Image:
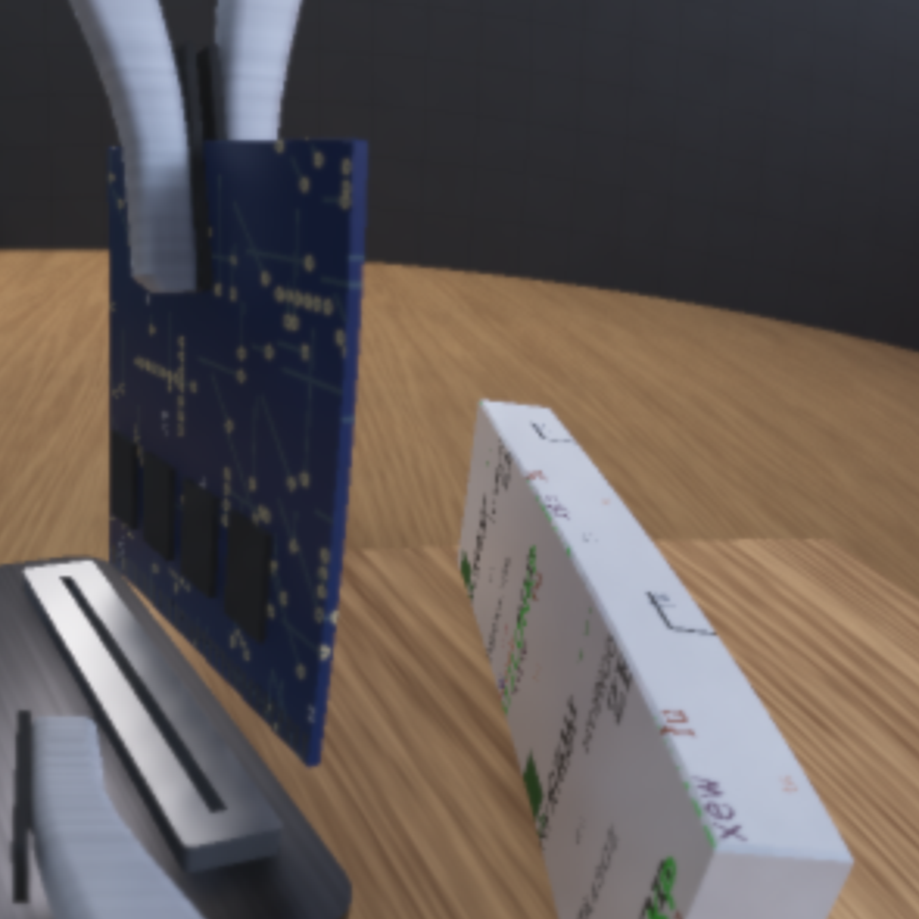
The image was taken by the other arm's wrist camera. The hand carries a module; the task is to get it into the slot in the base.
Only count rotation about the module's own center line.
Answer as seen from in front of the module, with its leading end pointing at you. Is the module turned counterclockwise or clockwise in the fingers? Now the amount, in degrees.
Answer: 0.0°
